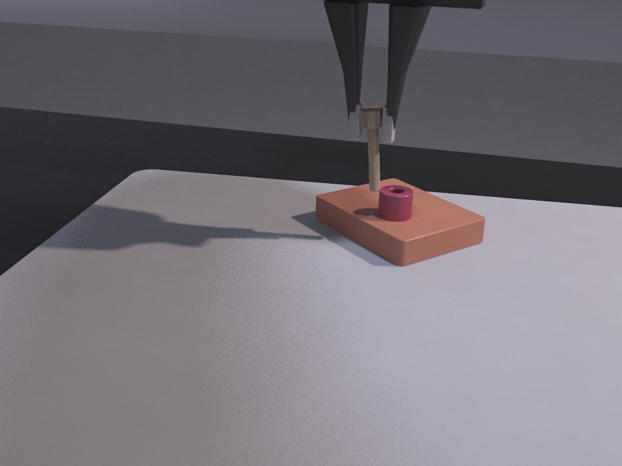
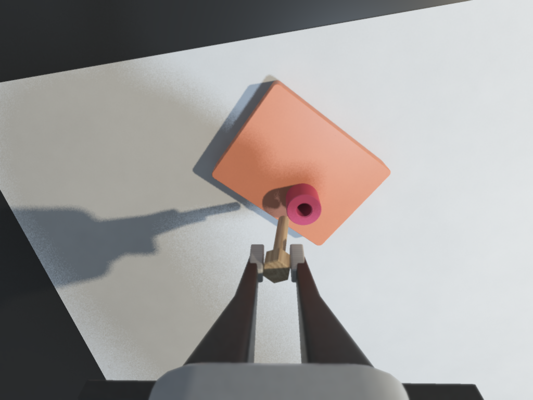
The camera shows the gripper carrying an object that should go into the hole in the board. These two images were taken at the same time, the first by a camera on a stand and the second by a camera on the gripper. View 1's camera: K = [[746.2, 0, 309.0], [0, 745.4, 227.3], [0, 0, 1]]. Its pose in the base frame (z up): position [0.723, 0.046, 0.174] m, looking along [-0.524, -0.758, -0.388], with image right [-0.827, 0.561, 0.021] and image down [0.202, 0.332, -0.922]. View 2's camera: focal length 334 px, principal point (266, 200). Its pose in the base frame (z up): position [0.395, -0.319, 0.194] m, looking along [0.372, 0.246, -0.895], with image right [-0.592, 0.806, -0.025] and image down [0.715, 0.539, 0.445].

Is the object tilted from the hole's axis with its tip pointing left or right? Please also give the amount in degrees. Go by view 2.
Right, 5 degrees

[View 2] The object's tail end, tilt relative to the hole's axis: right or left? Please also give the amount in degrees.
Left, 5 degrees

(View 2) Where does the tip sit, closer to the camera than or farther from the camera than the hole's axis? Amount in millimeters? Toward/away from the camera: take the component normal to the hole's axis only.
Farther, 4 mm

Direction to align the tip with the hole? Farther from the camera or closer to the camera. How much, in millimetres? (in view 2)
Closer, 4 mm

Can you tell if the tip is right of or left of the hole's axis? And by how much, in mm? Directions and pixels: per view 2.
Left, 12 mm

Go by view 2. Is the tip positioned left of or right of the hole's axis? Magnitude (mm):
Left, 12 mm
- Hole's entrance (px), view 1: (396, 190)
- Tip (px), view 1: (374, 190)
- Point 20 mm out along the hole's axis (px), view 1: (398, 156)
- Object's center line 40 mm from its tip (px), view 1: (372, 121)
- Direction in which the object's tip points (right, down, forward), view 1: [0.06, 0.94, 0.35]
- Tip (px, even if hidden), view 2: (283, 219)
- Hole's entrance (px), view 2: (304, 210)
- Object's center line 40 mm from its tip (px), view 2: (277, 262)
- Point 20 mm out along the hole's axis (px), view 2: (307, 229)
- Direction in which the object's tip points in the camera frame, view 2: [0.12, -0.43, 0.89]
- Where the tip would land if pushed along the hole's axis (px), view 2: (283, 219)
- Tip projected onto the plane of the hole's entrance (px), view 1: (374, 191)
